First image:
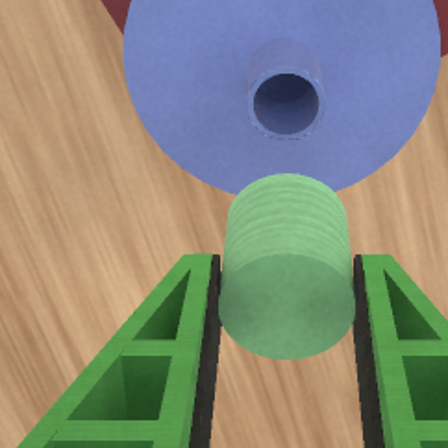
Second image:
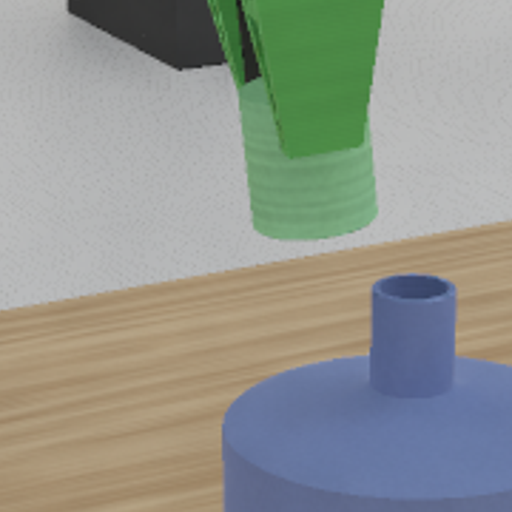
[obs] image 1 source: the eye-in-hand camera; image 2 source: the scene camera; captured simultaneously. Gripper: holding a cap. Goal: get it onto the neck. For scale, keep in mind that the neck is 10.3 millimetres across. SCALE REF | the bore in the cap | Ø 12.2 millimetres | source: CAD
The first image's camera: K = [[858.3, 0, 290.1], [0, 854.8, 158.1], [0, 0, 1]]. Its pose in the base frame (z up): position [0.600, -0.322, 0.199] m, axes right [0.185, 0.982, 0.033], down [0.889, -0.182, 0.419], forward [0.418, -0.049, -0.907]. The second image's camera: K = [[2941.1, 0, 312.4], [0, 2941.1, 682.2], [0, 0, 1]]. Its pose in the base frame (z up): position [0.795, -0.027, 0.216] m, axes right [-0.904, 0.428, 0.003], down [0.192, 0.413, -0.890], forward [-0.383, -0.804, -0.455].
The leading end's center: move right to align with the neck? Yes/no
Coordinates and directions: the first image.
yes
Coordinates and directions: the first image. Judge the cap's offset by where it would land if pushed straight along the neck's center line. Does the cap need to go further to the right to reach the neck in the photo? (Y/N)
Y
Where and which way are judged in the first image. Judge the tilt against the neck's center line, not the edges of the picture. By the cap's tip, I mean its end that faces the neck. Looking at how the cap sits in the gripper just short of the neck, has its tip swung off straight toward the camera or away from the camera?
Its tip has swung 5.6° toward the camera.
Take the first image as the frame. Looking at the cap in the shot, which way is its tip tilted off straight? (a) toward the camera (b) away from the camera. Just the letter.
a
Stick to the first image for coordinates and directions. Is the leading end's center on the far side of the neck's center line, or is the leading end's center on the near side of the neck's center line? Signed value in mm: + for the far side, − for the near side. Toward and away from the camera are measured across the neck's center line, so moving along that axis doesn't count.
12
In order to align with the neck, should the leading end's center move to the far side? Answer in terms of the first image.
no
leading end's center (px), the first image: [287, 223]
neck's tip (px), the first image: [286, 104]
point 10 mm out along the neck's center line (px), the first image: [288, 135]
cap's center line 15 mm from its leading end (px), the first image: [287, 301]
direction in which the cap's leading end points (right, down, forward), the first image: [0.00, -0.51, 0.86]
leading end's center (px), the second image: [315, 220]
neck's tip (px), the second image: [414, 287]
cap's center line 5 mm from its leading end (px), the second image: [311, 179]
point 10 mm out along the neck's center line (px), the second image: [415, 207]
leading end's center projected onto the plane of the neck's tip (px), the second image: [315, 295]
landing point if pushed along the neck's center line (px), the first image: [285, 189]
